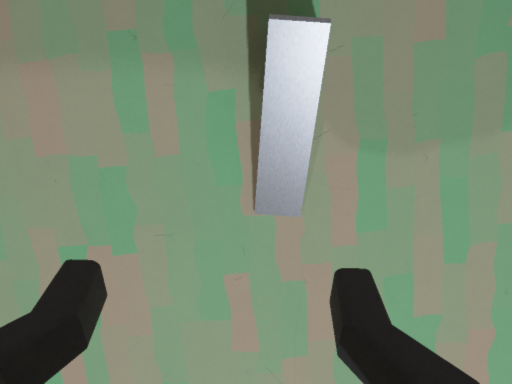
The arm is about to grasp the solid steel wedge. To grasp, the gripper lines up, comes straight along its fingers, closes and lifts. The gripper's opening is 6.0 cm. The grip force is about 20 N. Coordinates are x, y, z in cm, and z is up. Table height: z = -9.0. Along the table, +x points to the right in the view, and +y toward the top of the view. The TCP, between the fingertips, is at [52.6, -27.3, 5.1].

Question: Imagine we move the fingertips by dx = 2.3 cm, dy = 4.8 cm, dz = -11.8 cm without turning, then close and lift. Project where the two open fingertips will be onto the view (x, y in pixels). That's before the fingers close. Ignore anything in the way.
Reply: [223, 81] and [347, 84]

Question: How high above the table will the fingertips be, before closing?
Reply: 2.3 cm

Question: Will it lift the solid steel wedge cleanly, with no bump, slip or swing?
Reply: Yes.
